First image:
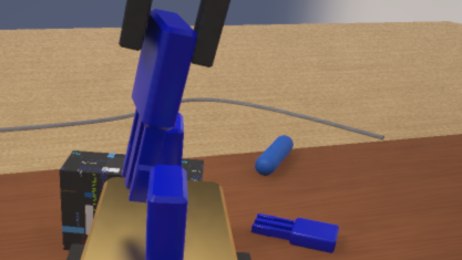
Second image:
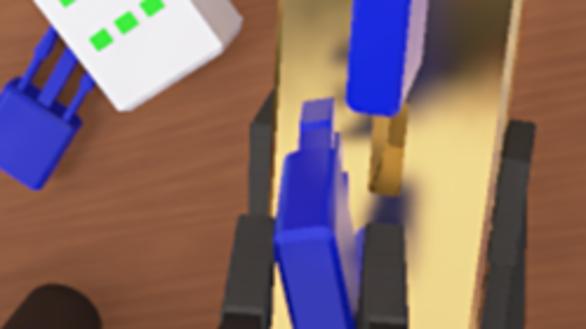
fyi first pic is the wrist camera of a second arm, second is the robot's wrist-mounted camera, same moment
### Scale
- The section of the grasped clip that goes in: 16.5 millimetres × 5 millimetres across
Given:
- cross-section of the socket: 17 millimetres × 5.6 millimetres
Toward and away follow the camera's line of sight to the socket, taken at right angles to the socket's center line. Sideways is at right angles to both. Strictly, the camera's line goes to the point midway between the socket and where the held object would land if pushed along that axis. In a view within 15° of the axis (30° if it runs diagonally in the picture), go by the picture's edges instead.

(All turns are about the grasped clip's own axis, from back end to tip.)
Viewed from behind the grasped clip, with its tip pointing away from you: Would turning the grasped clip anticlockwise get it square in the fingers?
no

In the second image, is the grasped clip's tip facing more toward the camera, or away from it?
away

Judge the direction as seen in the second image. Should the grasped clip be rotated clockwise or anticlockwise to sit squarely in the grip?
clockwise

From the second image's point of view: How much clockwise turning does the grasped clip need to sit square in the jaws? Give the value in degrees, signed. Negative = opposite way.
13

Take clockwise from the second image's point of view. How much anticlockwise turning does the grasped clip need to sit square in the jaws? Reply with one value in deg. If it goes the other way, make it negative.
-13
